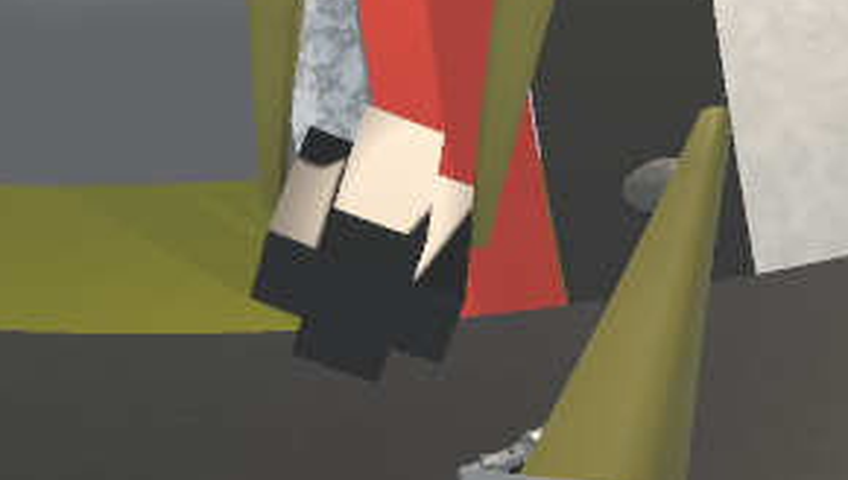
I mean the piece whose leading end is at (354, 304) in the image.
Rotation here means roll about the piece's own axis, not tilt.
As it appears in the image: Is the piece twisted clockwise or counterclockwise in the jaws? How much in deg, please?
13 deg clockwise
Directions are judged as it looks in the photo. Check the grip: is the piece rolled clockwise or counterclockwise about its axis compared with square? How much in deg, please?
13 deg clockwise
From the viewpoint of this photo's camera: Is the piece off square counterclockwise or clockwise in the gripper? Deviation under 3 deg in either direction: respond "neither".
Clockwise
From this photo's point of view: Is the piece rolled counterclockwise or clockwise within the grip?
Clockwise
